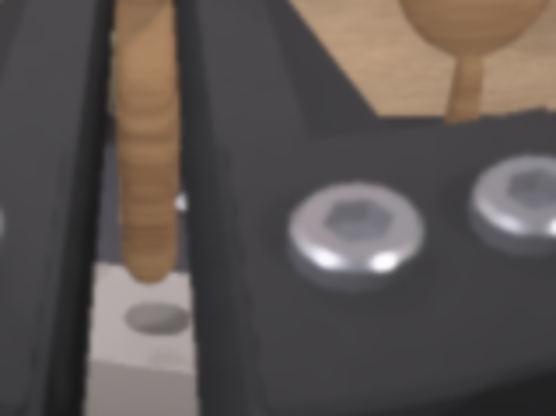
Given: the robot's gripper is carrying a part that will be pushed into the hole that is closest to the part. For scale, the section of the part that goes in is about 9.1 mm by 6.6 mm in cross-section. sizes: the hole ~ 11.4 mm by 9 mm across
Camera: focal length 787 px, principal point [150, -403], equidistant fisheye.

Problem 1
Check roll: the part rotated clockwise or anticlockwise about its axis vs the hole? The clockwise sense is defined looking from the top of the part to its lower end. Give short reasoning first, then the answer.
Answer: Across its lower end, its midline runs from [132, 276] to [165, 276]
Matched to the hole, that would run from [133, 274] to [165, 278]
So it's rolled about 11° anticlockwise
Answer: anticlockwise
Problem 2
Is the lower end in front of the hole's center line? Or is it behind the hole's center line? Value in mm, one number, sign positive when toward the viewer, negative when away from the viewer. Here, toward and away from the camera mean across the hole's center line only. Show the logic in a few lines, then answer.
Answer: Lower end at [149, 276], hole at [157, 318]
Gap along the axis ≈ 11.2 mm
Pushed straight in, it lands at [148, 317]
Its miss has a component of 0.9 px away from the viewer
Scale that way ≈ 3.69 px/mm
Offset = 0.9 / 3.69 = 0.2 mm
Answer: -0.2
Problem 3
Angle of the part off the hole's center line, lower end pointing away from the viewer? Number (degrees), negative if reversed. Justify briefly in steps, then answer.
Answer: If it were straight, the part would be seen about 46° from end-on
It's seen about 45° from end-on
Its top leans 46 - 45 = 1° toward the viewer, so its lower end points away from the viewer
Answer: 1
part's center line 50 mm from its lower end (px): [145, 35]
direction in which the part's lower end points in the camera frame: [0.01, 1.00, -0.08]
